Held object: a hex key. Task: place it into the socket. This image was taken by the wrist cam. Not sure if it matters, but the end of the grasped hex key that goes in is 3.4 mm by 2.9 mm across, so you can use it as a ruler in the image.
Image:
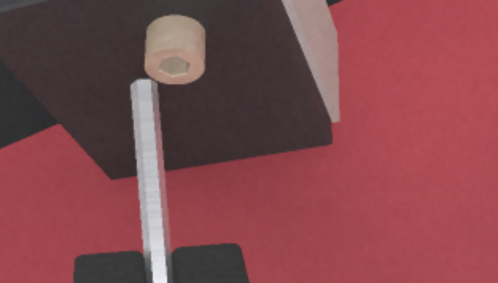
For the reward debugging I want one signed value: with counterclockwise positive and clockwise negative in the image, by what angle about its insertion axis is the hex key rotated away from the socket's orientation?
-22°
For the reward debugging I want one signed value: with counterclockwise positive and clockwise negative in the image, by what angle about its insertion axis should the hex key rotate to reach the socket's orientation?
22°
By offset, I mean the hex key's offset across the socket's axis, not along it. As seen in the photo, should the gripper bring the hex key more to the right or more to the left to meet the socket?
It should bring it more to the right.
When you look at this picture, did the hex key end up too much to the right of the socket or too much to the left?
left
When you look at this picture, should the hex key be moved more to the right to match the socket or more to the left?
right
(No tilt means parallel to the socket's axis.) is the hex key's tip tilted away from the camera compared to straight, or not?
no
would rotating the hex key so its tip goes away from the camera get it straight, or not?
yes
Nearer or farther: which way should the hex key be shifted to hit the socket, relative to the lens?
Farther
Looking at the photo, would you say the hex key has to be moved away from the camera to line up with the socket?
Yes
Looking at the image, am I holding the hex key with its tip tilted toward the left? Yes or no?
Yes
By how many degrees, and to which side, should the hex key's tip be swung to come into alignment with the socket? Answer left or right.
8 degrees, right
